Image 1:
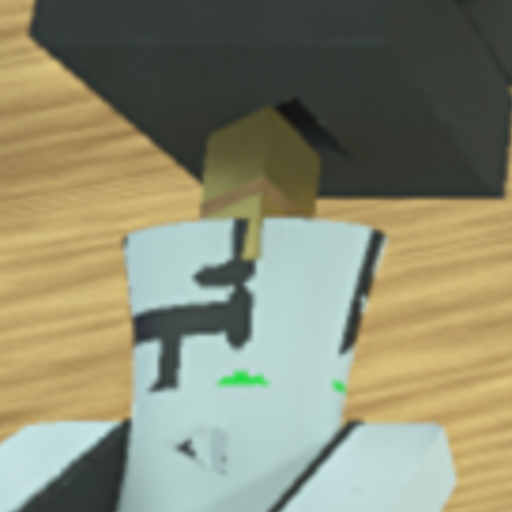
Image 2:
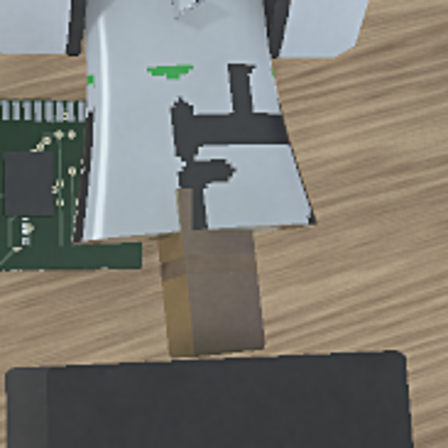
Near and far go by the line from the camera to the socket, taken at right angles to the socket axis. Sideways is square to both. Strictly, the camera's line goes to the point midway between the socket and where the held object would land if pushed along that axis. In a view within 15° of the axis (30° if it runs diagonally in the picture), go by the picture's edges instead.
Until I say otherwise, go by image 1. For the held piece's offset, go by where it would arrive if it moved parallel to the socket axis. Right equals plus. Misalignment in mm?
-1.5 mm

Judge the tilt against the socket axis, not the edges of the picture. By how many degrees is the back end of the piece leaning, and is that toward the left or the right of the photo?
3°, toward the right.
